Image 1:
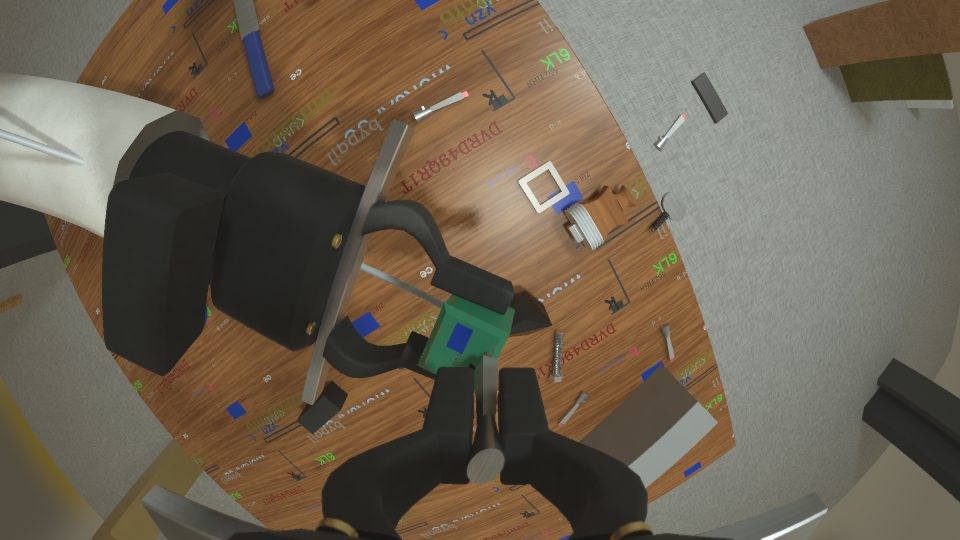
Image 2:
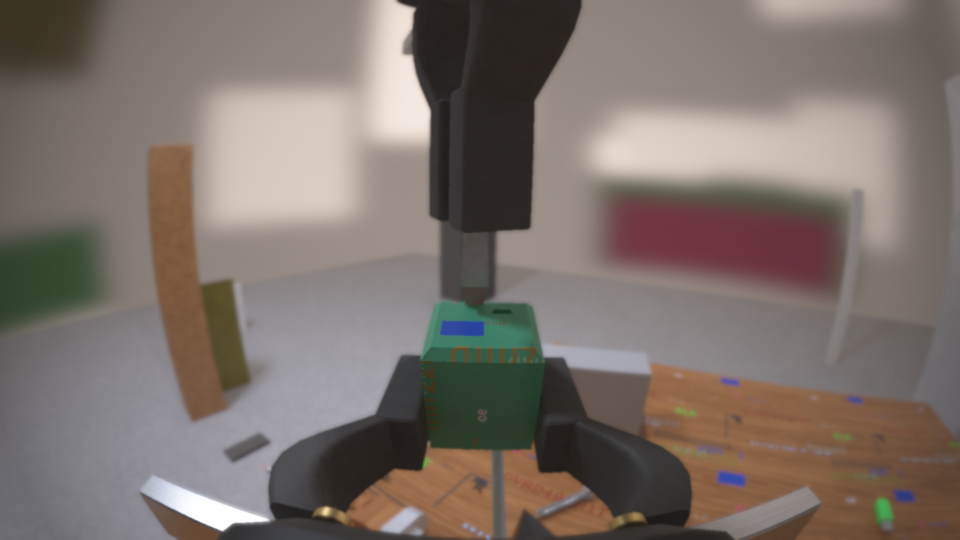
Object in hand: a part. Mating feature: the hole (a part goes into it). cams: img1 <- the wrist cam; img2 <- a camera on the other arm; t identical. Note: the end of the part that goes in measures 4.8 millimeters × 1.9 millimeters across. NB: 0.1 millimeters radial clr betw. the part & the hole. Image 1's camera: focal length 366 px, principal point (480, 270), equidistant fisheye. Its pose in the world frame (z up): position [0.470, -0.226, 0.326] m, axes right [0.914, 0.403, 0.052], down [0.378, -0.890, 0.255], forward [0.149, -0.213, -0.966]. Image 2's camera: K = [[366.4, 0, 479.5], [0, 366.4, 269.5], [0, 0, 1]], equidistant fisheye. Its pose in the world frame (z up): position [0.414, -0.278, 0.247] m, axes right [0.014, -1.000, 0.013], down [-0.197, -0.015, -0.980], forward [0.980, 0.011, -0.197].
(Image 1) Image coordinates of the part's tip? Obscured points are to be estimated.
(486, 358)

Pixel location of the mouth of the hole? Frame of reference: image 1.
(469, 370)

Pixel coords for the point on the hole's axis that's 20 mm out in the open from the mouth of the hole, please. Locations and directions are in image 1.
(457, 400)

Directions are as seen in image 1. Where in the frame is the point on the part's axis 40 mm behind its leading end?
(485, 437)

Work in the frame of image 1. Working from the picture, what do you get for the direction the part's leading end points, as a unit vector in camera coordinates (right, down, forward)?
[0.02, -0.23, 0.97]

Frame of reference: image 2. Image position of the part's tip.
(474, 303)

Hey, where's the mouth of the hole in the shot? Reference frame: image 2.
(501, 311)

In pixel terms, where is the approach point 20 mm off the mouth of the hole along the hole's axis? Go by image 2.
(505, 230)

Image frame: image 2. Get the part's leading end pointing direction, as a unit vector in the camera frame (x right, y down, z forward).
[-0.02, 0.96, 0.27]

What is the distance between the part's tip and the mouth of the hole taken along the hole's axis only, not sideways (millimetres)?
0 mm

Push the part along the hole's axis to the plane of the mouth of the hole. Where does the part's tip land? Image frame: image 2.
(474, 304)

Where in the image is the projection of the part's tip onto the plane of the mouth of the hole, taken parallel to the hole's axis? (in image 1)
(486, 358)

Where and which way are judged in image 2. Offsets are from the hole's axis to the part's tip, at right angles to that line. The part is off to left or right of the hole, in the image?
Left

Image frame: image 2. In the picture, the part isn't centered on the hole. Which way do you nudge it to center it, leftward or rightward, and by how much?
Rightward, 7 mm

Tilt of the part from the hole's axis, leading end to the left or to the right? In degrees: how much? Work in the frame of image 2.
0°

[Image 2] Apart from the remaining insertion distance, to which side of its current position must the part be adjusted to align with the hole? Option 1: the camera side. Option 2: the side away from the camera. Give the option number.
1

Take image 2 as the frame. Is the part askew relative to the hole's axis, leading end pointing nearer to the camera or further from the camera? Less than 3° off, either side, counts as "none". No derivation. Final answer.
Nearer

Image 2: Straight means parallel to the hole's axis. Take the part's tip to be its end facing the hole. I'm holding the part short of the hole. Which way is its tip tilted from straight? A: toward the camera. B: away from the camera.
A
